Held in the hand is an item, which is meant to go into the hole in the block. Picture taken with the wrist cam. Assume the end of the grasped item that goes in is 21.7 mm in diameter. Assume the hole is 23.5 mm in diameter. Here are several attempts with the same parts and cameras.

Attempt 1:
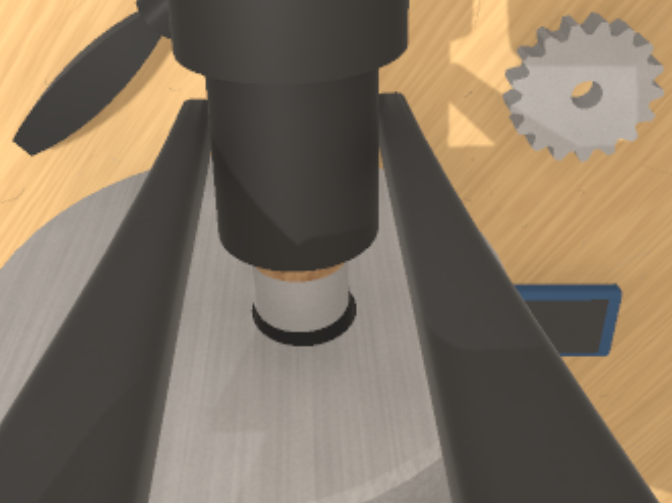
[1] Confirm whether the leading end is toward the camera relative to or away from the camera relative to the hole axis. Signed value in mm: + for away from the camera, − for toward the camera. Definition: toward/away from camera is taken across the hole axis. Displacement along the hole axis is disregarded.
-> -2

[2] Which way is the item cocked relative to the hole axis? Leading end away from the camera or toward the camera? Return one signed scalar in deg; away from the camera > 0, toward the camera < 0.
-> -4
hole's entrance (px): x=304, y=308
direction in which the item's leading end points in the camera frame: [0.03, 0.94, 0.35]
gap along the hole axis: 4 mm

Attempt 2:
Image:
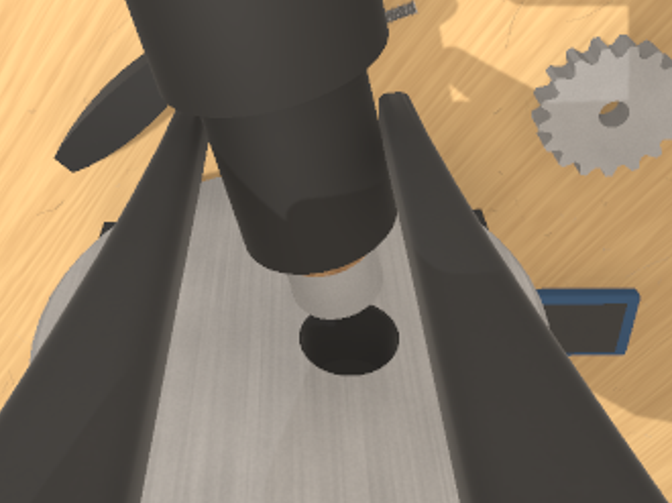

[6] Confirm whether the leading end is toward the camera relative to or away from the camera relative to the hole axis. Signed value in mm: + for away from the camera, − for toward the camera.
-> 0

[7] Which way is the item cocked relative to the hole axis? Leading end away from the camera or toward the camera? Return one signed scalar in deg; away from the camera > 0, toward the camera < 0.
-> 1
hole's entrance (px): x=349, y=336
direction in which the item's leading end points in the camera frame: [0.23, 0.86, 0.46]
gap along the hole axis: 16 mm

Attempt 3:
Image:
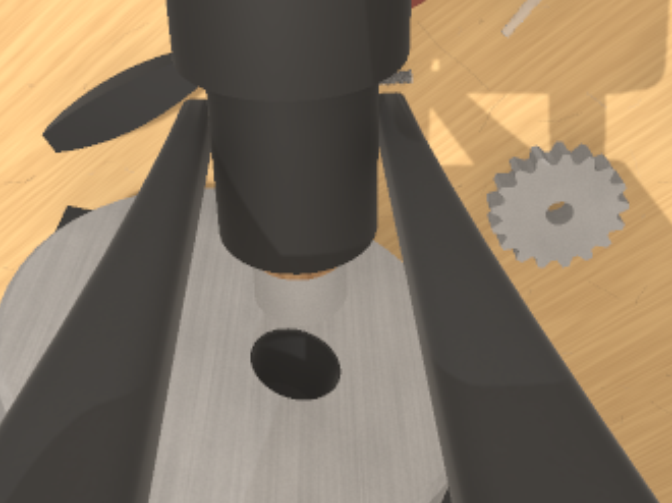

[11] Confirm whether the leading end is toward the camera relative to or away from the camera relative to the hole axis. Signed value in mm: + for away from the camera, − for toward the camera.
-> -12

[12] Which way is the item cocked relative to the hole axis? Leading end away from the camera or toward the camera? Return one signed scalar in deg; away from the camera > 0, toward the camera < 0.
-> 3
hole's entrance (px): x=295, y=362
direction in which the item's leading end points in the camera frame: [0.03, 0.90, 0.43]
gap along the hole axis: 32 mm

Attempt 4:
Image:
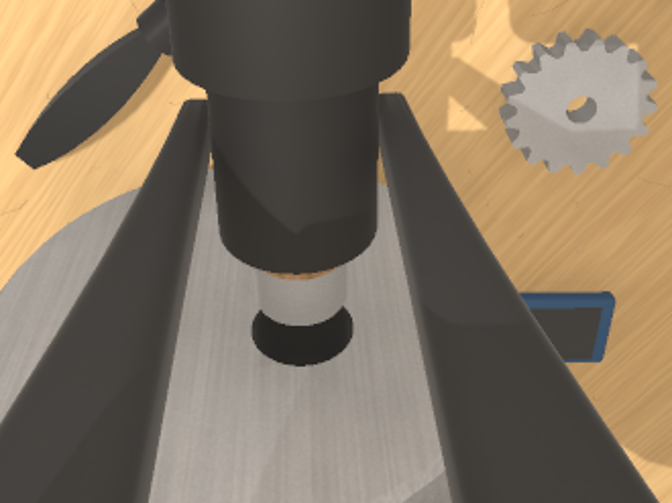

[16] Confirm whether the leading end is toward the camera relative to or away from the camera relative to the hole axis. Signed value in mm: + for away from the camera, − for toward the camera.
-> 0

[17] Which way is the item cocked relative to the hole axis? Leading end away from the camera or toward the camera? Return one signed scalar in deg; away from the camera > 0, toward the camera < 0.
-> 0
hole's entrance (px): x=302, y=327
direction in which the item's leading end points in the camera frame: [0.03, 0.90, 0.43]
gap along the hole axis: 10 mm

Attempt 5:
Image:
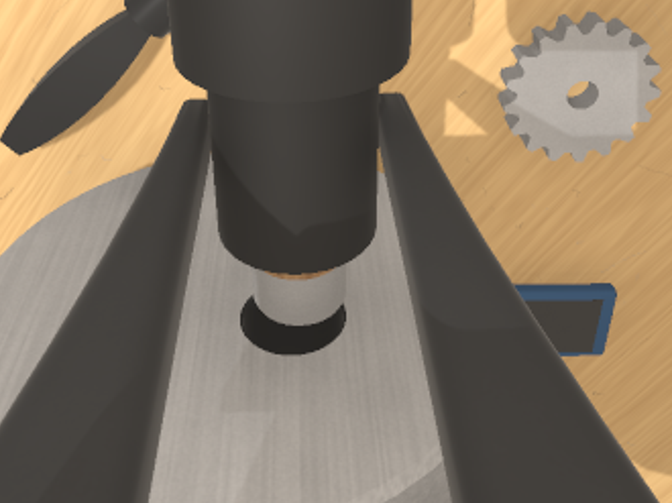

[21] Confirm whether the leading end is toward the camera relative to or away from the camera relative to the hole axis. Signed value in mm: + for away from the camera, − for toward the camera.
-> 4

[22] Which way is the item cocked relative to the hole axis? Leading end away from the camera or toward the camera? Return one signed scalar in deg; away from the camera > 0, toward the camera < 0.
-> 0
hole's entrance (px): x=293, y=315
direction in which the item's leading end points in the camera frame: [0.02, 0.90, 0.43]
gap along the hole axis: 2 mm

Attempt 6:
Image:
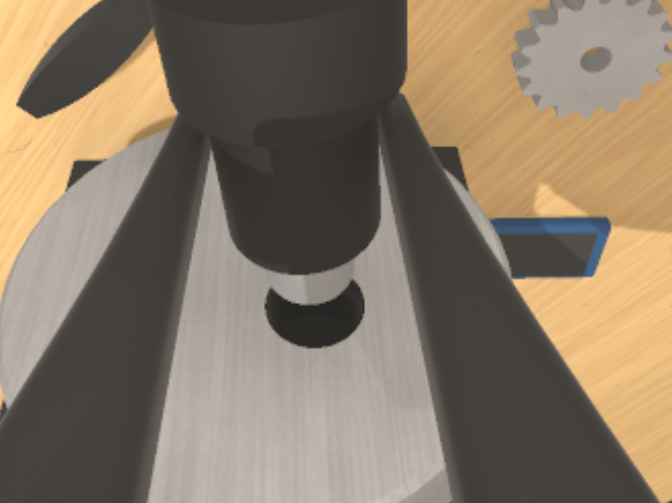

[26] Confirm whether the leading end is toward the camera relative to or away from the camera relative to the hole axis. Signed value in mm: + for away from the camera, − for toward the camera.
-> 5

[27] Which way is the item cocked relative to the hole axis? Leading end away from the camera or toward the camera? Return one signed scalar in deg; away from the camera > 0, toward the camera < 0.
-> 0
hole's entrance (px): x=314, y=304
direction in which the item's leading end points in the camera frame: [0.08, 0.79, 0.61]
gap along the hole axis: 7 mm

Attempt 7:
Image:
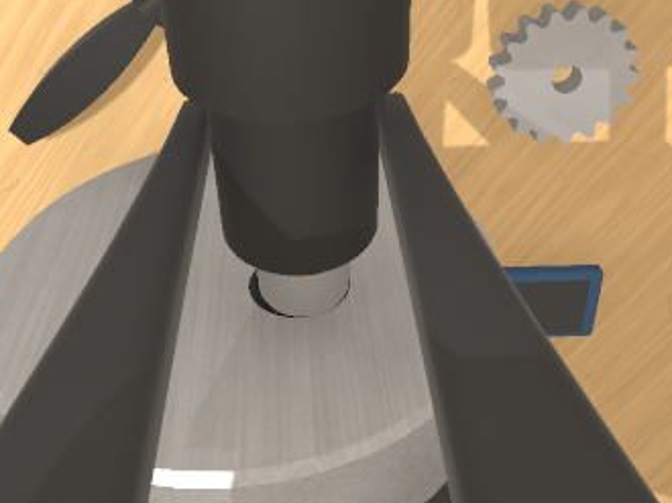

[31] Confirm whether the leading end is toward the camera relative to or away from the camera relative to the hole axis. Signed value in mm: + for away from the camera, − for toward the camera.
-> -2

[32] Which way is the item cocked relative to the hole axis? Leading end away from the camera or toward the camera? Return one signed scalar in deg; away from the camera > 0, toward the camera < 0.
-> 7
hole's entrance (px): x=299, y=283
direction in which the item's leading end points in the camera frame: [0.04, 0.85, 0.52]
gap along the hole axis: 1 mm
